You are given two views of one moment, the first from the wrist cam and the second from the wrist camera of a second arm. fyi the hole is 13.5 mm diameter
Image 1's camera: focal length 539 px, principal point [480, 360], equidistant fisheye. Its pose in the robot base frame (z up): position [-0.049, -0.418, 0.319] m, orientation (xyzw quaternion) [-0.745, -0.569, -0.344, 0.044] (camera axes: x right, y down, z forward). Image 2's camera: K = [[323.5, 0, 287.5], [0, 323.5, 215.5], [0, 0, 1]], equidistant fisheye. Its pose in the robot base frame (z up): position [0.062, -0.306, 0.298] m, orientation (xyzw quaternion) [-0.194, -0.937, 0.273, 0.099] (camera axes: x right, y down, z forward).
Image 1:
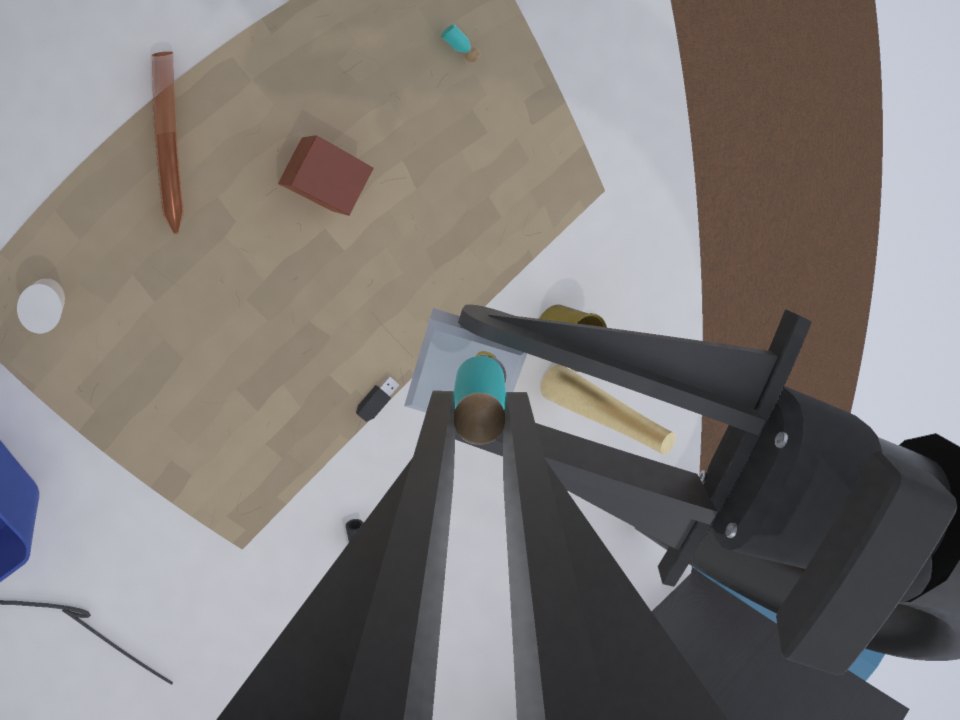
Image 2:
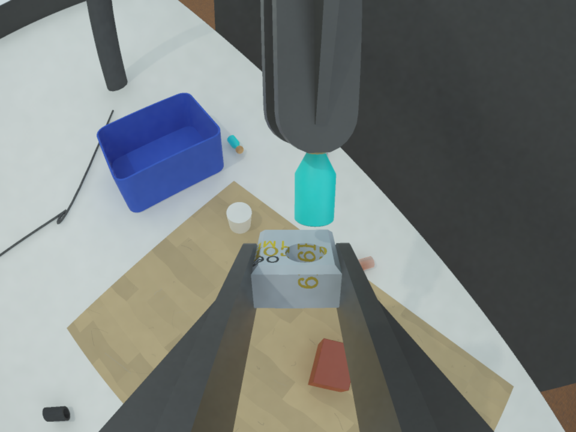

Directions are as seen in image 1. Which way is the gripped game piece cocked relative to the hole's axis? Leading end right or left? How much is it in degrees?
1° right
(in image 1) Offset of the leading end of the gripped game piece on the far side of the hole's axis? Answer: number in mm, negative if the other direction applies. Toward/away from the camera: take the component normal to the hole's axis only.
-3.7
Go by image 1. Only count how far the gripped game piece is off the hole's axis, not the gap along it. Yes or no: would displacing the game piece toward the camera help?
No
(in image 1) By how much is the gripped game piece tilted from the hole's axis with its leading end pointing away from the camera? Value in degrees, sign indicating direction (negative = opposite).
1
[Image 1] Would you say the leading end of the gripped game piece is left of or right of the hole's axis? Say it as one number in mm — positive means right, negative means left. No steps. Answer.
-1.1
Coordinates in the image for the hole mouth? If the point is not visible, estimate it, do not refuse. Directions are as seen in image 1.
[483, 376]
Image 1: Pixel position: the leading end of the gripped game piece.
[480, 378]
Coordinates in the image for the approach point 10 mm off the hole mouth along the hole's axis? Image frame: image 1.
[484, 389]
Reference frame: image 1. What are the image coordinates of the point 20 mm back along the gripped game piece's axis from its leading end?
[479, 406]
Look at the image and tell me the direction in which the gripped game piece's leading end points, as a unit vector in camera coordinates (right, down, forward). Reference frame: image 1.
[0.00, -0.30, 0.95]
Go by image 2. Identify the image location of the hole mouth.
[304, 252]
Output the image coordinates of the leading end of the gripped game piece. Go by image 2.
[314, 219]
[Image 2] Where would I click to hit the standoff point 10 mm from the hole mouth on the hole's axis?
[305, 225]
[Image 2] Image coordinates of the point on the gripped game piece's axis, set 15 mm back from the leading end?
[315, 175]
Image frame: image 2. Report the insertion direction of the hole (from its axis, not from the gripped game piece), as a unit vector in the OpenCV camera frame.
[0.02, 0.92, 0.39]
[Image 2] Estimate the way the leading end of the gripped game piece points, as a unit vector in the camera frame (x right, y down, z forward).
[0.00, 0.93, 0.37]
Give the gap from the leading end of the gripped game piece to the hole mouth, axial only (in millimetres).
11.2
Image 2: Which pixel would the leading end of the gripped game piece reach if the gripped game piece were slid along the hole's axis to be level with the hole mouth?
[313, 249]
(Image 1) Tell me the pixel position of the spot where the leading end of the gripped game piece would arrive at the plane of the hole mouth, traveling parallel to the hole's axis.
[479, 365]
